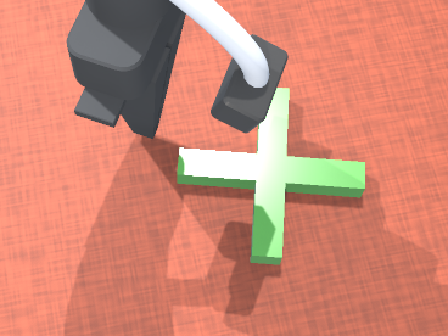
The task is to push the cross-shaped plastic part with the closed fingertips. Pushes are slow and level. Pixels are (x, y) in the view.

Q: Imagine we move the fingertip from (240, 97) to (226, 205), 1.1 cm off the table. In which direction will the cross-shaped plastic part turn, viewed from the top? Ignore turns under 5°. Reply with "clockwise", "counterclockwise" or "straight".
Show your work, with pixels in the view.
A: In the view, it goes mostly down.
The center of mass is at (270, 172).
The push's line passes left of the center of mass.
Pushing down, left of the center of mass, turns it counterclockwise.
Answer: counterclockwise
